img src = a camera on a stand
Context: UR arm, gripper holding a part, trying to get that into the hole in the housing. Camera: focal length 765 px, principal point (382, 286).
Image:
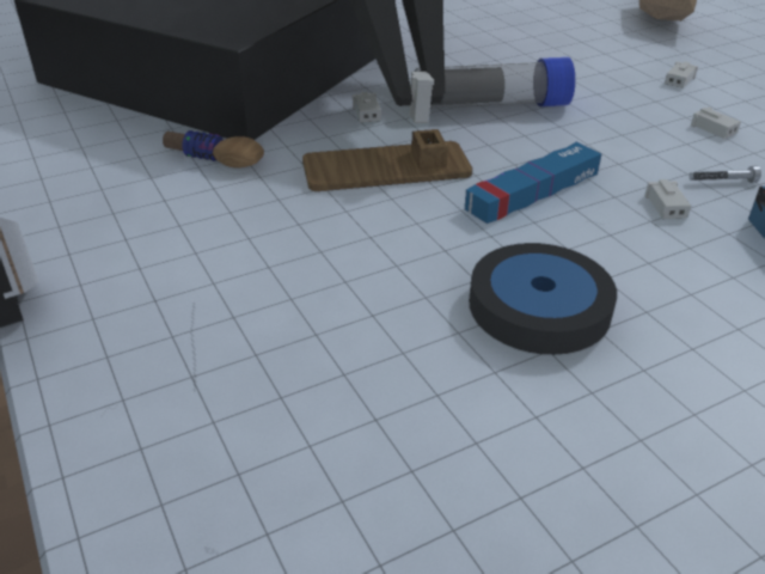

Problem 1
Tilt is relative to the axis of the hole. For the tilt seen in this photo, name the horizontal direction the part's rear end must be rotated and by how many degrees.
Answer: Left, 2.9°

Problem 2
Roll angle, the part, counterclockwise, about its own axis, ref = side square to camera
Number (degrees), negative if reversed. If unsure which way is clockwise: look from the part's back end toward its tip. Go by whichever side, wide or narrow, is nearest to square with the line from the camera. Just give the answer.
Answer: 15.3

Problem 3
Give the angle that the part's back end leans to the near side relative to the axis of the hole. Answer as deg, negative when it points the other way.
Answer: -7.1

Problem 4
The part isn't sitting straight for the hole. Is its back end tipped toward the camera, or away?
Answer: Away
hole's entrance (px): (429, 138)
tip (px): (418, 119)
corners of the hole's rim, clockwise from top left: (419, 133), (433, 131), (440, 143), (425, 144)
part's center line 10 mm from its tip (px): (420, 97)
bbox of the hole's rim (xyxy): [419, 131, 440, 144]
